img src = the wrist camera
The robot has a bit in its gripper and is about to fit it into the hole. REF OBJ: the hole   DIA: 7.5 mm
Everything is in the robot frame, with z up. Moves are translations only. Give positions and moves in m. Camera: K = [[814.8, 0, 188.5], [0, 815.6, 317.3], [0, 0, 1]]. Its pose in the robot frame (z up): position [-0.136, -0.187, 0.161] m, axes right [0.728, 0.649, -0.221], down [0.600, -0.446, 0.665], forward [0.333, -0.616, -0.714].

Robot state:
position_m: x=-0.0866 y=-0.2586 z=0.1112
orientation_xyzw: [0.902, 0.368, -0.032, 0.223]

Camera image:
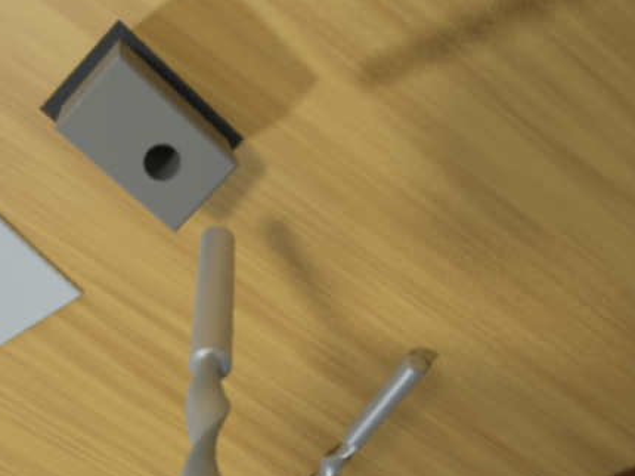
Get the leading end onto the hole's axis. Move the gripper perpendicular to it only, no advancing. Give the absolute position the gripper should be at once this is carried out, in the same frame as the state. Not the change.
x=-0.1014 y=-0.2572 z=0.1106

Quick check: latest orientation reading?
[0.902, 0.368, -0.032, 0.223]
